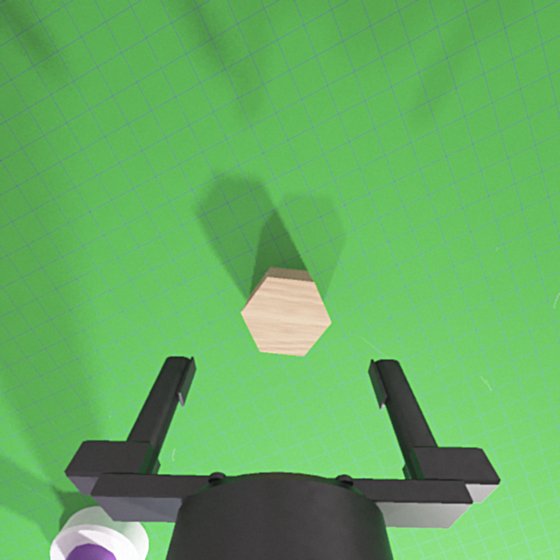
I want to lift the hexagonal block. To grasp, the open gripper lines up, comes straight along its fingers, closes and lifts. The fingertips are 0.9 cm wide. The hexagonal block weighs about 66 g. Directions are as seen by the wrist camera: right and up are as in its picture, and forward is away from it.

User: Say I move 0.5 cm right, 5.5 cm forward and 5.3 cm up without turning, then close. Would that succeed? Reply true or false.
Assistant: false

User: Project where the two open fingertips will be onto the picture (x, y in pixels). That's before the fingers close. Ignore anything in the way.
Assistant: (227, 262) and (349, 264)

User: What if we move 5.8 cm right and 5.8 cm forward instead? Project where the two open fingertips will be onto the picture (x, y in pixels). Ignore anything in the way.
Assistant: (302, 337) and (422, 338)

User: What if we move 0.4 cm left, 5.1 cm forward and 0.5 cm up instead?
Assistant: (213, 332) and (338, 333)

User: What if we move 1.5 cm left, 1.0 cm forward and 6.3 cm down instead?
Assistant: (173, 472) and (333, 476)

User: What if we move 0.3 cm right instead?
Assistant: (202, 362) and (375, 365)

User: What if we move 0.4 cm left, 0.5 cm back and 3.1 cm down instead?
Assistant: (183, 429) and (363, 432)

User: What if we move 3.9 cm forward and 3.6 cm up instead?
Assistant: (214, 287) and (348, 288)

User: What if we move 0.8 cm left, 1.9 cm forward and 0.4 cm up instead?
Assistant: (191, 345) and (342, 347)

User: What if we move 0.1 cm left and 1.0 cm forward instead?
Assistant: (198, 356) and (360, 359)
